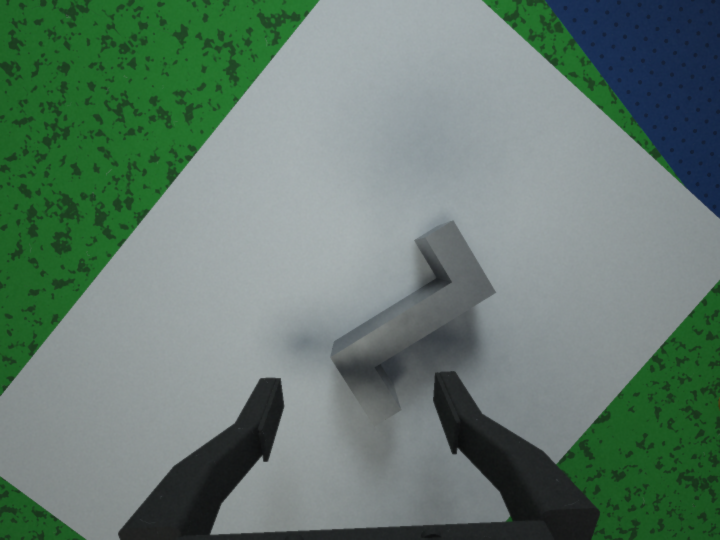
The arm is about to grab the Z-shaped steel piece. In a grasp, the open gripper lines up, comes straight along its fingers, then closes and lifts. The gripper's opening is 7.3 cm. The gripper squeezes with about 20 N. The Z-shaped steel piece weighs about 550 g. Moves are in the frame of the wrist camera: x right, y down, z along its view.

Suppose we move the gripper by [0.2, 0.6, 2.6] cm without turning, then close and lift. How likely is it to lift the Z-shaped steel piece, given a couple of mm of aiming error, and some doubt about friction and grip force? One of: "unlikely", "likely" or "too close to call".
likely

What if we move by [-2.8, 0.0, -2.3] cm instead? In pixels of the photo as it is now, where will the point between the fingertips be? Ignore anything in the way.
[288, 413]

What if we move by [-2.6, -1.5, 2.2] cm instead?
[311, 346]

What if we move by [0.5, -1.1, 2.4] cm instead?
[367, 351]

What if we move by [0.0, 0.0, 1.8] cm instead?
[358, 375]

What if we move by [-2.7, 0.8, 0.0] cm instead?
[302, 404]

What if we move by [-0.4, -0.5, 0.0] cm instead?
[350, 379]

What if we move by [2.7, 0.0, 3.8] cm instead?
[402, 363]
